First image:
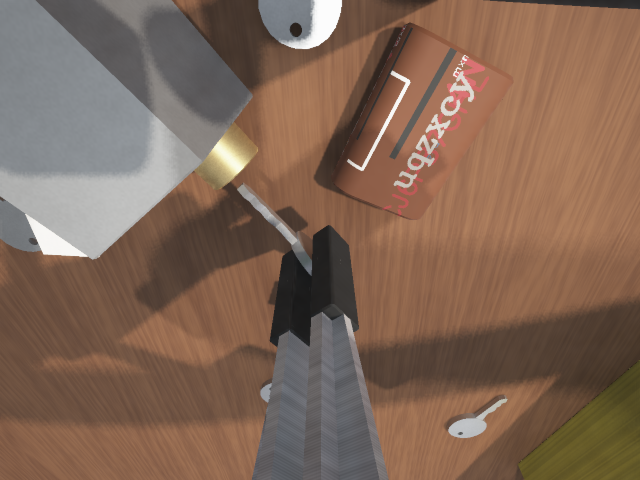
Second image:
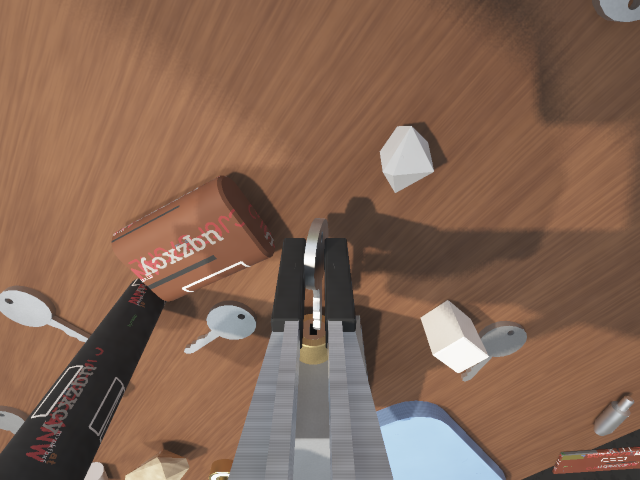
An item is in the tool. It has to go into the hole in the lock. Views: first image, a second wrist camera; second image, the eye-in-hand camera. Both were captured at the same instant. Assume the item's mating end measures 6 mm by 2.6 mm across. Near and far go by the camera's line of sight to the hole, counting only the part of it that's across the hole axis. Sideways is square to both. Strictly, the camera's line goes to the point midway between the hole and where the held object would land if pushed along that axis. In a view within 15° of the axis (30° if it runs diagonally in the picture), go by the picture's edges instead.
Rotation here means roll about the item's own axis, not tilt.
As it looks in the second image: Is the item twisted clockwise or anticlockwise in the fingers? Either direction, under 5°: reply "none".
clockwise

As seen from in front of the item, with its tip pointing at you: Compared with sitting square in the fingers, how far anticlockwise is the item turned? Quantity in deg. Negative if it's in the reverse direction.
+12

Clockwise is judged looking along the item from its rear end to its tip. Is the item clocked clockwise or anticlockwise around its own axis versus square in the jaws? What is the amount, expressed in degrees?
clockwise, 12°

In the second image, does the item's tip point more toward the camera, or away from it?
away
